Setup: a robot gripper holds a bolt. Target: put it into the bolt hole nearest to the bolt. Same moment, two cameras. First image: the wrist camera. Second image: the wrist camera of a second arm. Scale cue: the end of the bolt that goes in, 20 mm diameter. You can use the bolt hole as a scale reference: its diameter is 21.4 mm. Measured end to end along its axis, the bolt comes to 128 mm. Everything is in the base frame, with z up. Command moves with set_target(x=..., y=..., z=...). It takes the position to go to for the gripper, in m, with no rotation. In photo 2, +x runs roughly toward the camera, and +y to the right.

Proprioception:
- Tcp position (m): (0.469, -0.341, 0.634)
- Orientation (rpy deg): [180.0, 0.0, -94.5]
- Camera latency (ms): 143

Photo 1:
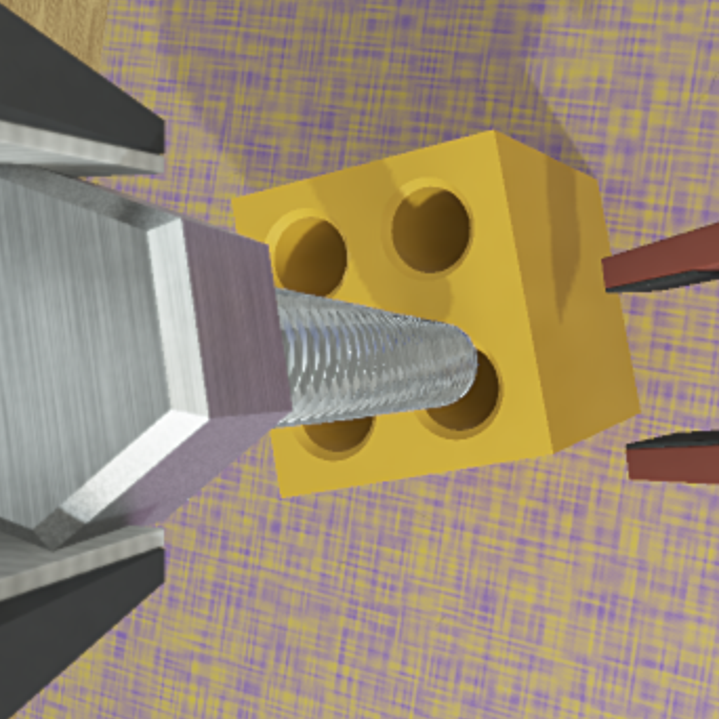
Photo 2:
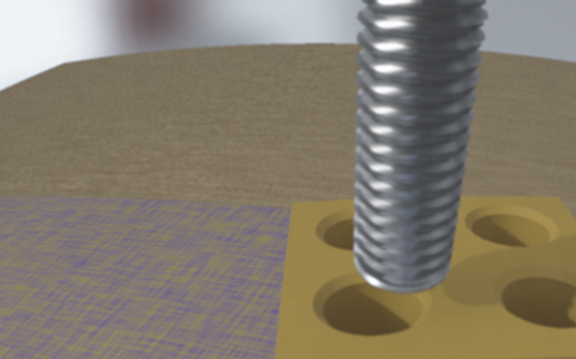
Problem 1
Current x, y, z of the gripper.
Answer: (0.469, -0.341, 0.634)
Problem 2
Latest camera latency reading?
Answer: 143 ms
